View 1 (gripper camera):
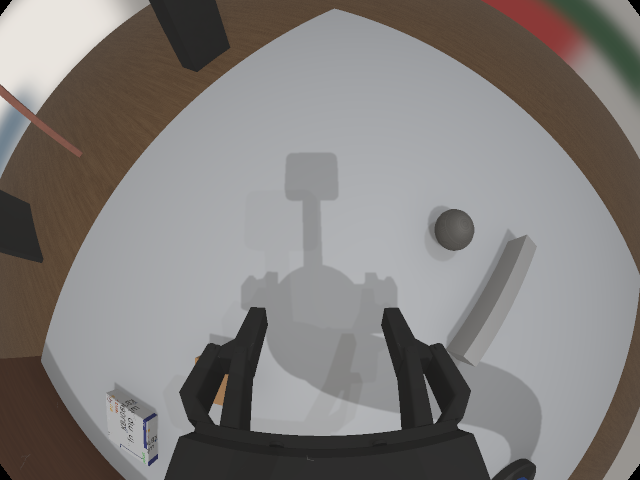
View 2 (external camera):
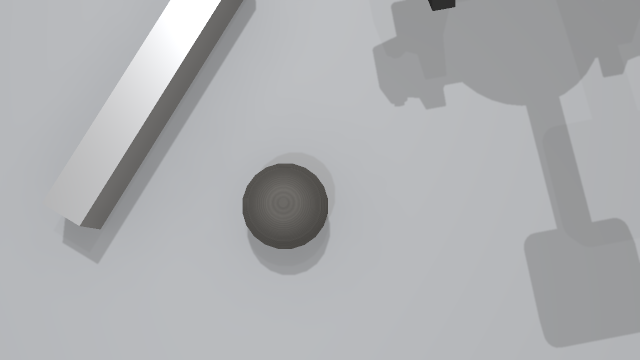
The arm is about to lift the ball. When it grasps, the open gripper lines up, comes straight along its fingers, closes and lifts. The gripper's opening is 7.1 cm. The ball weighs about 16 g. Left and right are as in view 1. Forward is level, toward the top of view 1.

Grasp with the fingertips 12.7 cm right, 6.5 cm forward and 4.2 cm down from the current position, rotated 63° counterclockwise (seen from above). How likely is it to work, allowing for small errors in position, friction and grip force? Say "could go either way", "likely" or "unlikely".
likely
